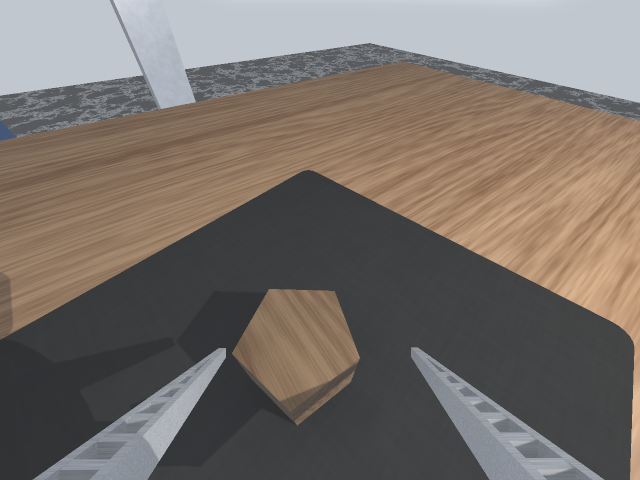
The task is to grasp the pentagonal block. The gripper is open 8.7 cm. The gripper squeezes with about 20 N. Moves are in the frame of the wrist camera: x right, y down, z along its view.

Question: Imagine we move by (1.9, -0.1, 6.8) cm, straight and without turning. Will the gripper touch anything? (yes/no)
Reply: yes

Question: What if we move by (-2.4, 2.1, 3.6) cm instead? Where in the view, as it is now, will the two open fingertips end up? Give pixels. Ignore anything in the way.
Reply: (209, 360) and (350, 360)
